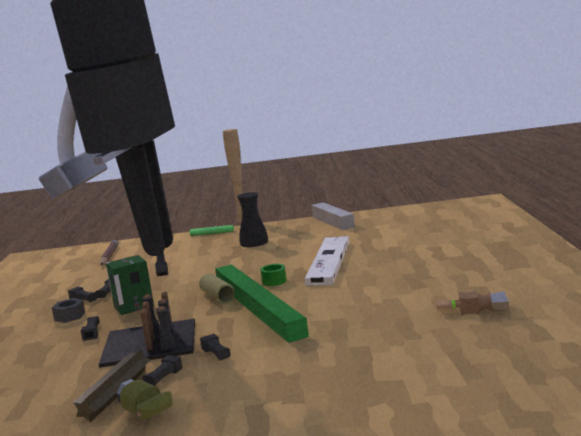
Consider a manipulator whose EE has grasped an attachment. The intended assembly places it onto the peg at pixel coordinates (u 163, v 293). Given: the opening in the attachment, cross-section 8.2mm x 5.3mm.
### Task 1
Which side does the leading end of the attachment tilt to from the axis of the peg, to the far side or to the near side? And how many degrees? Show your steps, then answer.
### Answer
If it were straight, the attachment would be seen about 73° from end-on
It's seen about 106° from end-on
Its upper end leans 106 - 73 = 33° to the far side, so its leading end points to the near side
=> 33° to the near side
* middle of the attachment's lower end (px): (162, 274)
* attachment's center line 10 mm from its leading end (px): (161, 262)
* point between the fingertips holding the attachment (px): (160, 251)
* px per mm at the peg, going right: 1.2
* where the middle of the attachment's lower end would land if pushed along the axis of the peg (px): (164, 288)
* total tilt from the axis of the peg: 34°
